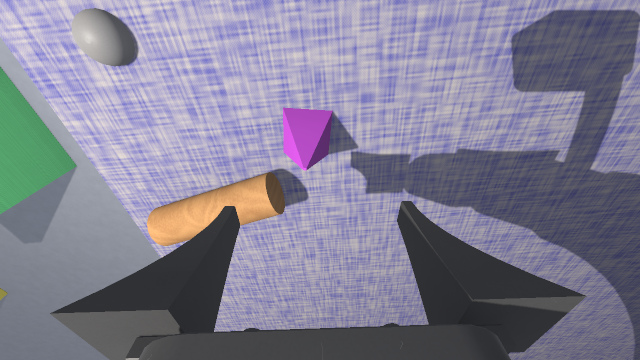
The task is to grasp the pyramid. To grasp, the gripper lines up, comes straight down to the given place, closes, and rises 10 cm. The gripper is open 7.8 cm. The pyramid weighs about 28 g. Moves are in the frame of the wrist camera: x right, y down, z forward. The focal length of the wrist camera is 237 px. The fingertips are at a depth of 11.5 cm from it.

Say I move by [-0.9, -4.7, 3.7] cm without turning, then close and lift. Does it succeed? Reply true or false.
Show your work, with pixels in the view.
Open fingertips: [244, 132] and [366, 129]
Their height above the table: 4.2 cm
Way in: clear.
Between the pads: nothing. They close 0.6 cm to the side of it.
Answer: false

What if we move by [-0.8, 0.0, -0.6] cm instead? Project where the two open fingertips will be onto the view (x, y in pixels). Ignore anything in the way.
[216, 217] and [386, 212]

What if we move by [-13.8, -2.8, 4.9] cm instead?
[60, 164] and [174, 161]
